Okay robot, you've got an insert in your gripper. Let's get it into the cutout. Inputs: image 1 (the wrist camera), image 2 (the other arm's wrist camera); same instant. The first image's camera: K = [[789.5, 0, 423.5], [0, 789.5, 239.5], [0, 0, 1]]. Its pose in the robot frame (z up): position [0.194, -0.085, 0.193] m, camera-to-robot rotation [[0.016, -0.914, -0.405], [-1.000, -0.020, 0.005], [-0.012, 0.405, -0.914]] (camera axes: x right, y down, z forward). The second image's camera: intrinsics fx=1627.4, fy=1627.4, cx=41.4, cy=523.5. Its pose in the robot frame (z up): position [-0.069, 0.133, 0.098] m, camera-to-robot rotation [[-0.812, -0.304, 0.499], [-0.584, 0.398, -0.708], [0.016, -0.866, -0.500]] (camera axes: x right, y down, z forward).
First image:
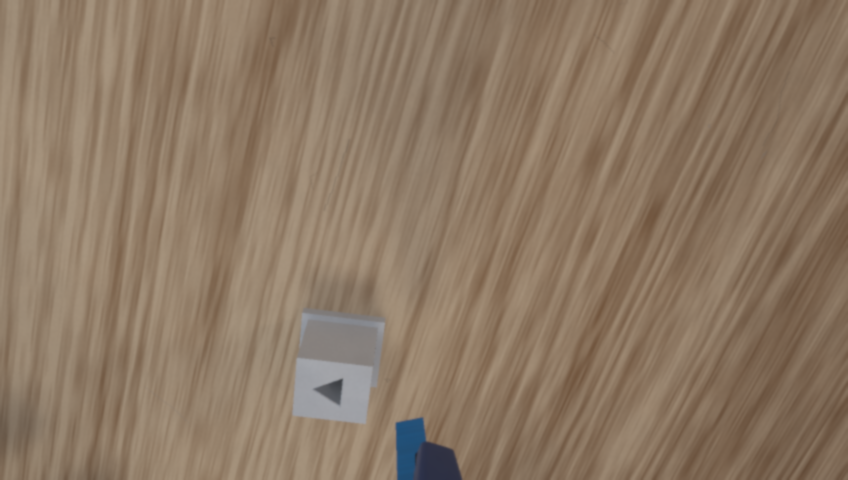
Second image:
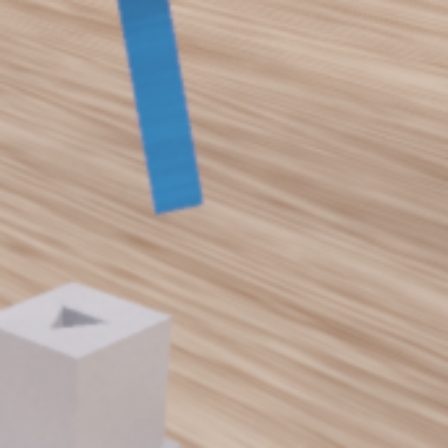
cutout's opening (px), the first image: (331, 391)
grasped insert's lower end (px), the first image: (410, 427)
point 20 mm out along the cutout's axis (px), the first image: (323, 434)
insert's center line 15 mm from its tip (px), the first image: (412, 447)
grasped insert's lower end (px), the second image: (177, 208)
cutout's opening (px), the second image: (75, 318)
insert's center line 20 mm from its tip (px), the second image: (155, 80)
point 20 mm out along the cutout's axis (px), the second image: (78, 191)
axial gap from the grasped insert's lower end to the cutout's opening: 12 mm
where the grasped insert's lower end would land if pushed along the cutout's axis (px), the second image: (173, 278)
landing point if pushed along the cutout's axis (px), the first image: (411, 402)

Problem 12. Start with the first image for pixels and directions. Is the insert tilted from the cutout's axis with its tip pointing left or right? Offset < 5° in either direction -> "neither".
neither

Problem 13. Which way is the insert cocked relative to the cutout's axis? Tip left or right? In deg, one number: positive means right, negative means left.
-1

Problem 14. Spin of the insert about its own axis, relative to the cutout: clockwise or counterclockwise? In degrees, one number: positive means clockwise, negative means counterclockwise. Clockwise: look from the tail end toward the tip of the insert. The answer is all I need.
12

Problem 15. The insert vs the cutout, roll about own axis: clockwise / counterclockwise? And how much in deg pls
clockwise, 12°

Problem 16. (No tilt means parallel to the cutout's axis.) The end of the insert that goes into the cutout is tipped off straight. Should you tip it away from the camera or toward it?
toward
